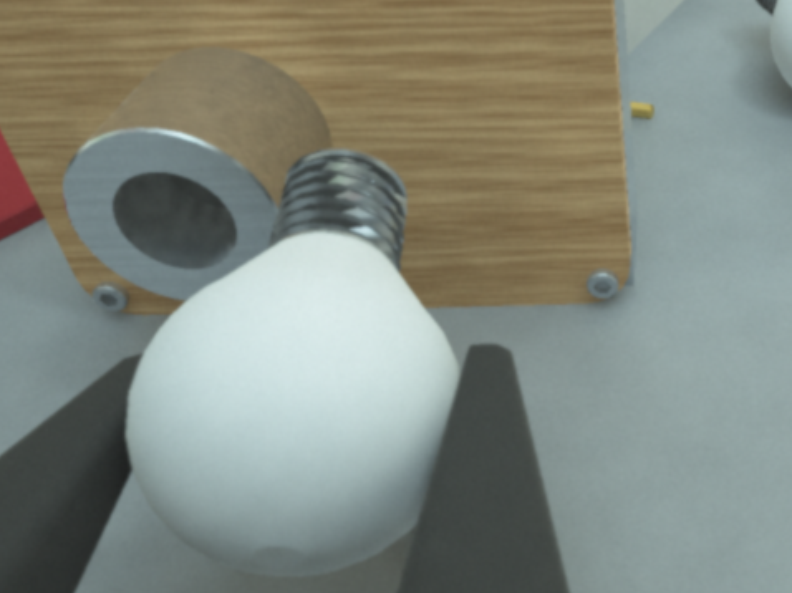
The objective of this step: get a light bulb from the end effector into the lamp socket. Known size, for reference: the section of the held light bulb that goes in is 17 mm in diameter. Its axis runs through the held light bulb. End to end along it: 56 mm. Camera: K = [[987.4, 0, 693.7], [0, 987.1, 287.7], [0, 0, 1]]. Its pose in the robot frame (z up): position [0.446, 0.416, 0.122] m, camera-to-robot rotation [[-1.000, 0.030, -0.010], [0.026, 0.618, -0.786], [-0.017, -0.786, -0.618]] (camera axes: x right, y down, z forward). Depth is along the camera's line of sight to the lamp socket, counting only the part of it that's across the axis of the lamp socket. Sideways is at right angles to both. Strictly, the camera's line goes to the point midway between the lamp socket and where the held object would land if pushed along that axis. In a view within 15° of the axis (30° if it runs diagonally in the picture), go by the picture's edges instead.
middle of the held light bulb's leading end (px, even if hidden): (348, 189)
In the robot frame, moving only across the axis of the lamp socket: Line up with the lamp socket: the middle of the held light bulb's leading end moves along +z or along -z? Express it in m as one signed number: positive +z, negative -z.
-0.0073
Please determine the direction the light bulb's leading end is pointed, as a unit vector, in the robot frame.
[0.07, -0.98, 0.18]
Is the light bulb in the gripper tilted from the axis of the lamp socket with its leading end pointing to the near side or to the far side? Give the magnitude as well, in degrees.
near side, 6 degrees
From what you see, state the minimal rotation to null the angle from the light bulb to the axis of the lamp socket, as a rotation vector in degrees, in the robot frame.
[11, 0, -4]
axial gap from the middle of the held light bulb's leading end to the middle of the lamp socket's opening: 0.0038 m
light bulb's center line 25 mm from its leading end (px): (322, 326)
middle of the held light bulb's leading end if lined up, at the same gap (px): (165, 236)
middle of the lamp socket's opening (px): (175, 222)
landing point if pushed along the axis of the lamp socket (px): (354, 175)
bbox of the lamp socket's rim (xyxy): [112, 172, 236, 269]
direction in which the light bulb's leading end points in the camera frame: [-0.10, -0.75, 0.66]
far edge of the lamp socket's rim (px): (155, 260)
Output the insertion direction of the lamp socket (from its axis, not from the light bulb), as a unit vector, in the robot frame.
[-0.01, -1.00, 0.00]
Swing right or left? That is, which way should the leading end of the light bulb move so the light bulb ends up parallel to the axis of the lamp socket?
right
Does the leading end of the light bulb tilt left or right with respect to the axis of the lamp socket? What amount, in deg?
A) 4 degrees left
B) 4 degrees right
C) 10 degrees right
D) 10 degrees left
D
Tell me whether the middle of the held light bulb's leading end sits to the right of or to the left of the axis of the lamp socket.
right
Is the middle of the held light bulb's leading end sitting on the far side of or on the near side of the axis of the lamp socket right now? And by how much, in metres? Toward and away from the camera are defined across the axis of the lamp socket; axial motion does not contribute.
near side, 0.0234 m
